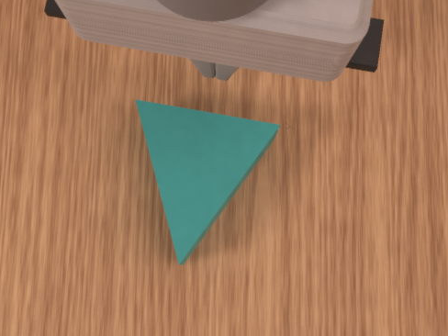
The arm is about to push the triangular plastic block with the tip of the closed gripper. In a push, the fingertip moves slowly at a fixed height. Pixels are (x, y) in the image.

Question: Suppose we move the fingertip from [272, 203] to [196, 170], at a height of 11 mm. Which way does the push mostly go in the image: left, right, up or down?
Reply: left

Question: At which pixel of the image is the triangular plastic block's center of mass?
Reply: [199, 167]

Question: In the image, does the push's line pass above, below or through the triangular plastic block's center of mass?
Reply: Through it

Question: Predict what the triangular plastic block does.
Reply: It slides along with almost no turn.
